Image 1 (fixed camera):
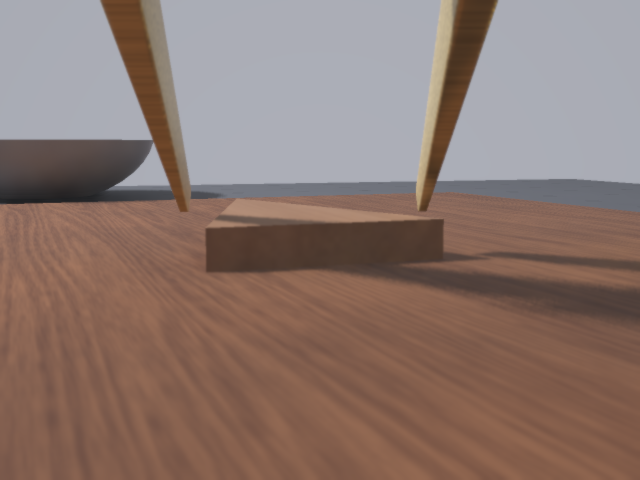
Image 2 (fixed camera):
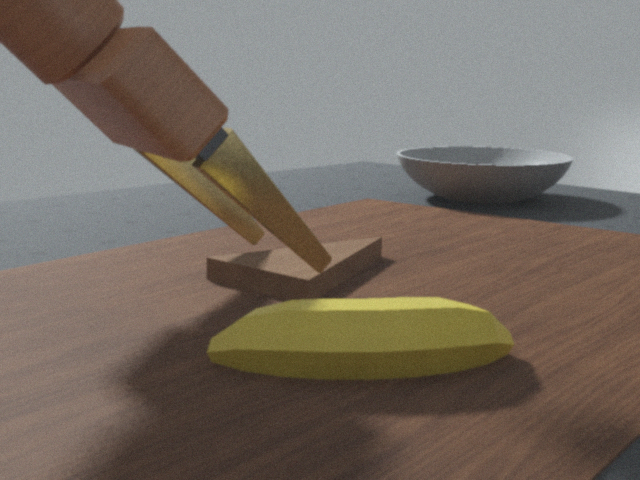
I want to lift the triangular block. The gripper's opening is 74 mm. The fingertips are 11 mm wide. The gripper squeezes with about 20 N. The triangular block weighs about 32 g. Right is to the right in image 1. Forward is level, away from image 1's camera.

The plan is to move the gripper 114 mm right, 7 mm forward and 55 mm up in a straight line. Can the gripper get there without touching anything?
Yes
